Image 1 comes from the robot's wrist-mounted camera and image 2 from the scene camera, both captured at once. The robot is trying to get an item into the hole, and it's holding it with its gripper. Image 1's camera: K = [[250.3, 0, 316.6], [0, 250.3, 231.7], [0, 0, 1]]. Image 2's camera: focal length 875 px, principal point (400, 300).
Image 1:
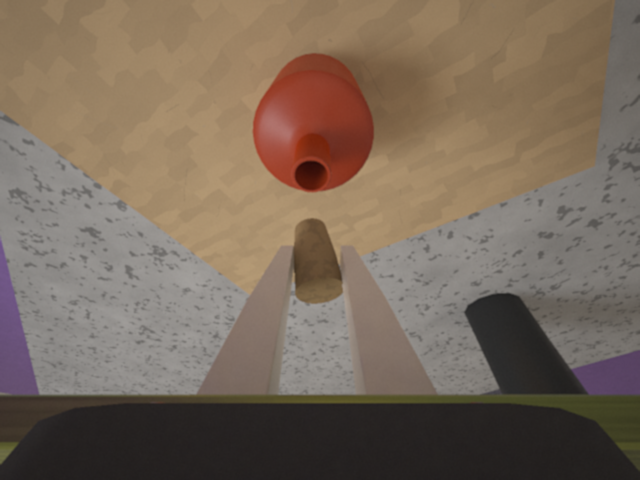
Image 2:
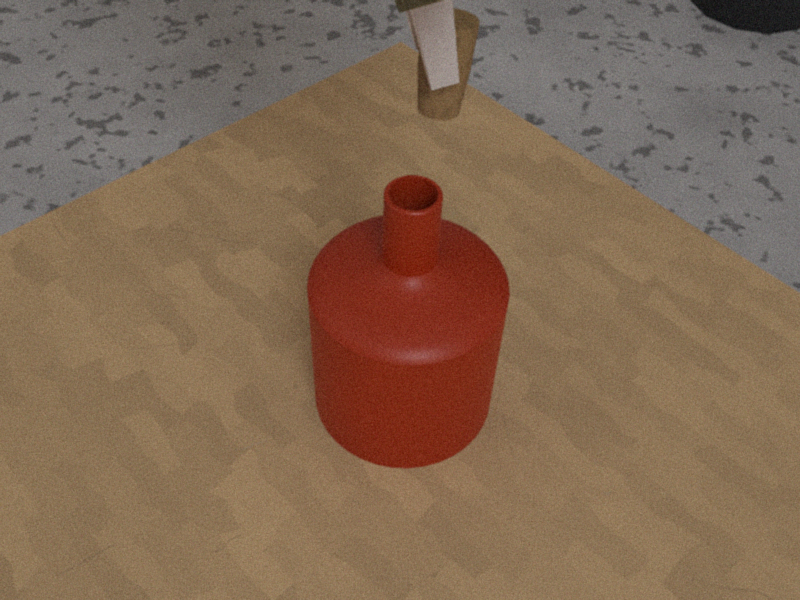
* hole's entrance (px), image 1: (311, 176)
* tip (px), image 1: (310, 229)
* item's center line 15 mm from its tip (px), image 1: (315, 262)
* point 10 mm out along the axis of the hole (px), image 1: (310, 188)
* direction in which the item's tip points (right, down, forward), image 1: [-0.13, -0.72, 0.68]
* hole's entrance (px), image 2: (413, 193)
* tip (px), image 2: (438, 110)
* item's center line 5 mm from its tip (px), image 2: (440, 93)
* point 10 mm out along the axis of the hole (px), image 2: (414, 167)
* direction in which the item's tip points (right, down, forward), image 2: [-0.09, 0.77, 0.63]
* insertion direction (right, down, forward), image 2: [-0.03, 0.66, 0.75]
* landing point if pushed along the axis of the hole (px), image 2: (432, 190)
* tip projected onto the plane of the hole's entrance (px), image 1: (312, 187)

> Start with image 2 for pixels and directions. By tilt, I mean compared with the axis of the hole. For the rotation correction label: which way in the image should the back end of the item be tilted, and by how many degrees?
Left, 3°

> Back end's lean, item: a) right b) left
a

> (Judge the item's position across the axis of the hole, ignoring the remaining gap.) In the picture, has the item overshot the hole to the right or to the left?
It has overshot to the right.

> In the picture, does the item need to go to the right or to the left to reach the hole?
It needs to go to the left.

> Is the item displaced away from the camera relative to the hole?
Yes

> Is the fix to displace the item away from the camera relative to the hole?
No

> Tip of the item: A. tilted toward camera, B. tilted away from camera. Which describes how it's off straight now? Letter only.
A
